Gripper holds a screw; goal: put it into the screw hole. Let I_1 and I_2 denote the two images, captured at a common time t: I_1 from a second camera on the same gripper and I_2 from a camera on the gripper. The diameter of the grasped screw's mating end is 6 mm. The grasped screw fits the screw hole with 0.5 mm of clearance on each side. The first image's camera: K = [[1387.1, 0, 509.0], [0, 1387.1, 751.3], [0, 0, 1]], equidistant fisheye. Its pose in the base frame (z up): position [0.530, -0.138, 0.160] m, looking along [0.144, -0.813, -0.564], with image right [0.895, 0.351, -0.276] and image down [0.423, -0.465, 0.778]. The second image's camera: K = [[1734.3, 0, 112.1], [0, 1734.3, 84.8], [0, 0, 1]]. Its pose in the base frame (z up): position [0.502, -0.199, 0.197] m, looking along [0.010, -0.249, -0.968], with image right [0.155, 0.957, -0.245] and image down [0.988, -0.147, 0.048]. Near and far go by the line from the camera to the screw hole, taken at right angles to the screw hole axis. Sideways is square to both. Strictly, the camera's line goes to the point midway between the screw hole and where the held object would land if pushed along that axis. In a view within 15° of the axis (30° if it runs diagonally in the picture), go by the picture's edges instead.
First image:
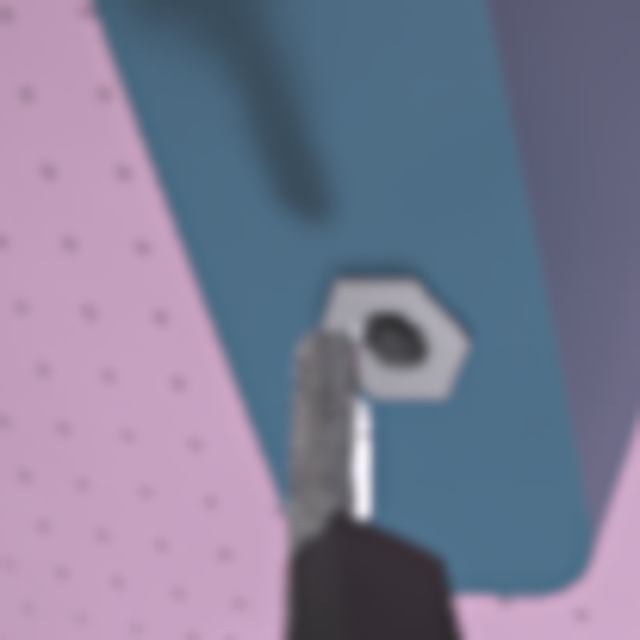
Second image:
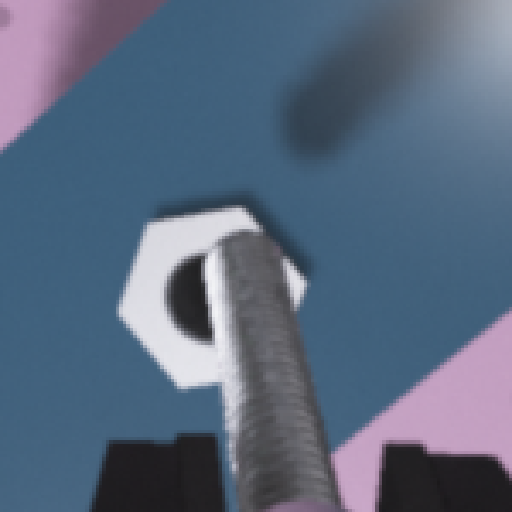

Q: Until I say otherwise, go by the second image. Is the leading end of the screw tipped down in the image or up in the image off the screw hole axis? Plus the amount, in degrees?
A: up, 16°

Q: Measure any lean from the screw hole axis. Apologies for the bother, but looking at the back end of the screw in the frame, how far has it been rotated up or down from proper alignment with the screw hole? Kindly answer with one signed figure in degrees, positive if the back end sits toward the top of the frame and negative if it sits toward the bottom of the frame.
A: -16°

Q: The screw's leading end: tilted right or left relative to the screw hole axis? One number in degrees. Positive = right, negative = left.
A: -14

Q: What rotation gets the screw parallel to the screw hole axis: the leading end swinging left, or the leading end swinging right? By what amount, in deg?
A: right, 14°

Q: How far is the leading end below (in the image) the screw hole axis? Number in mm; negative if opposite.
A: -5

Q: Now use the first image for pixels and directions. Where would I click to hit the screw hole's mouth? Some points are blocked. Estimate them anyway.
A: [391, 341]

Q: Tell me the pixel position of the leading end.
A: [328, 353]

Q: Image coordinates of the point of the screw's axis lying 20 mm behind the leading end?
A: [325, 495]

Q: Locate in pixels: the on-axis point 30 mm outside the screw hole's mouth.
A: [271, 555]

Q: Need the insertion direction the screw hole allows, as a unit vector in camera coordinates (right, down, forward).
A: [0.28, -0.78, 0.56]

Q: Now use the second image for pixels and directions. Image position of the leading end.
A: [244, 263]

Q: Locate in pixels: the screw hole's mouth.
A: [210, 298]

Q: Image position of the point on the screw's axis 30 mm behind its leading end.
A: [284, 477]

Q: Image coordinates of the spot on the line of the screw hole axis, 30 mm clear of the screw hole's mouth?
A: [122, 375]

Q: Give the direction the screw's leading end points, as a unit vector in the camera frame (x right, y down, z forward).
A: [-0.01, -0.32, 0.95]

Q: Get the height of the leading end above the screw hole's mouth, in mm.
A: 11 mm

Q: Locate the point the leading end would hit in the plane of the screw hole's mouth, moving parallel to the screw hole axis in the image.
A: [267, 243]

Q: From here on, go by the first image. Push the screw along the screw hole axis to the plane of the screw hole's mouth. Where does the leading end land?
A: [371, 285]

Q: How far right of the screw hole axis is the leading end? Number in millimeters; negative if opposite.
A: -4

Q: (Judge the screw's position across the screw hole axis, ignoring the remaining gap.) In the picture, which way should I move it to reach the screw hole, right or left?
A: right
